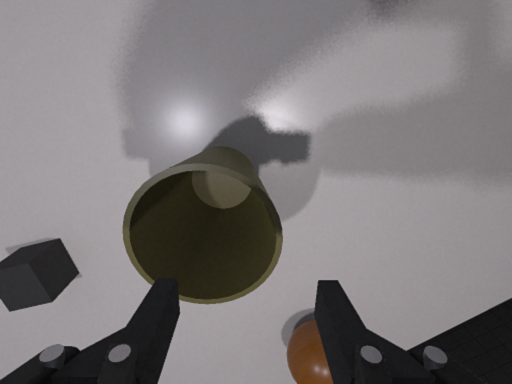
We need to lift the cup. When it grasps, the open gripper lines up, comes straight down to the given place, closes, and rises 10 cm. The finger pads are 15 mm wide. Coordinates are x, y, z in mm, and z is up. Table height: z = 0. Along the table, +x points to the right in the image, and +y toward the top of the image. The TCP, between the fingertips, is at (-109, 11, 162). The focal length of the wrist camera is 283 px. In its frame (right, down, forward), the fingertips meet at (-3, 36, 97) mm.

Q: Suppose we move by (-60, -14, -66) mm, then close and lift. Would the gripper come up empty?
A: No.

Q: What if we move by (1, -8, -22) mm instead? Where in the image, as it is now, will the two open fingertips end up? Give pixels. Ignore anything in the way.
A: (196, 276) and (306, 278)

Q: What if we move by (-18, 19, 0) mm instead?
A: (115, 248) and (263, 250)

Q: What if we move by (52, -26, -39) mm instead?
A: (304, 283) and (396, 284)
